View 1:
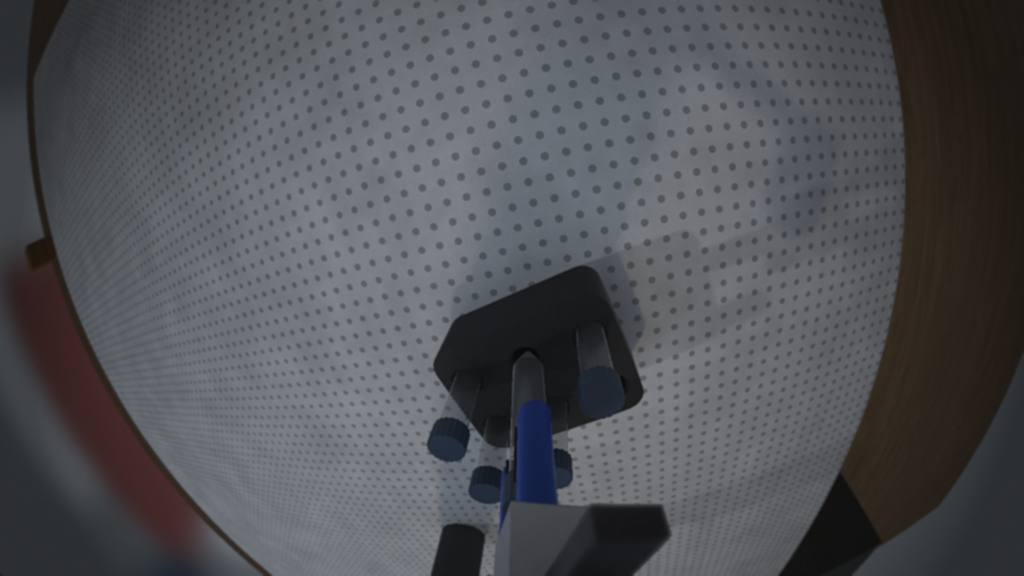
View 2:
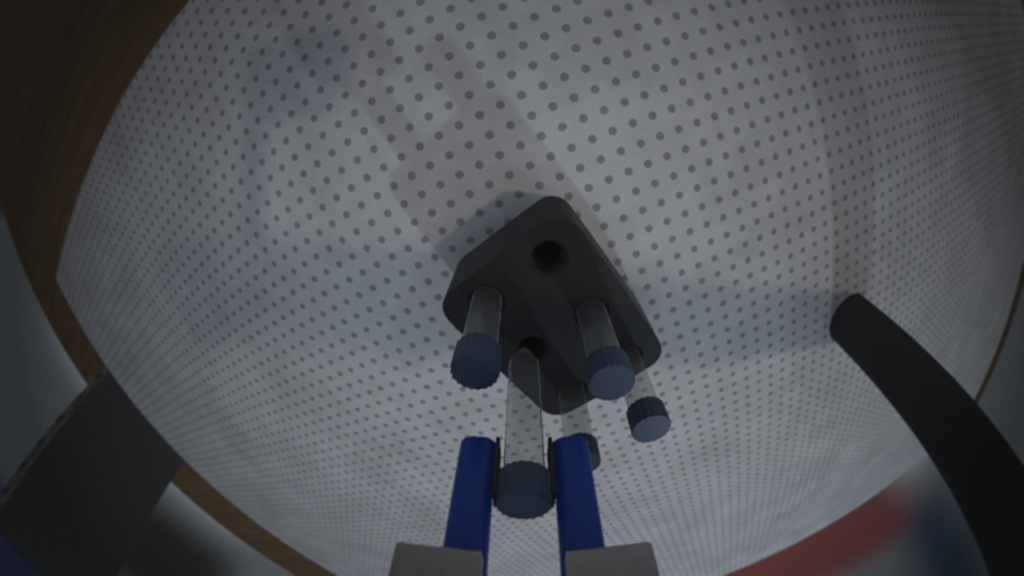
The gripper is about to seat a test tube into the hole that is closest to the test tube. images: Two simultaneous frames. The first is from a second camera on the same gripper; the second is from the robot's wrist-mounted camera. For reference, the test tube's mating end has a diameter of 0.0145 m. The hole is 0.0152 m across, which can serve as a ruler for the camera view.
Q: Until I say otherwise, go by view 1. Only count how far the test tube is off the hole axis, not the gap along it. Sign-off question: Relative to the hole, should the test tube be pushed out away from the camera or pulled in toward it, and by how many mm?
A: Out away from the camera, 4 mm

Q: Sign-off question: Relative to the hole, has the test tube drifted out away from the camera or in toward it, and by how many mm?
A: In toward the camera, 4 mm

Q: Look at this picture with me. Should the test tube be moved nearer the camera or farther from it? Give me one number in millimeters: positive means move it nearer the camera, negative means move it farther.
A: -4 mm

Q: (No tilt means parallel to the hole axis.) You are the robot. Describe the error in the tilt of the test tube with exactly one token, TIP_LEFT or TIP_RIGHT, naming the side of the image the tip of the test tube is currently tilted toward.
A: TIP_LEFT

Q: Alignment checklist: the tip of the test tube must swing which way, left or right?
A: right

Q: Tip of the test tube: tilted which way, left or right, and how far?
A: 3.8° to the left
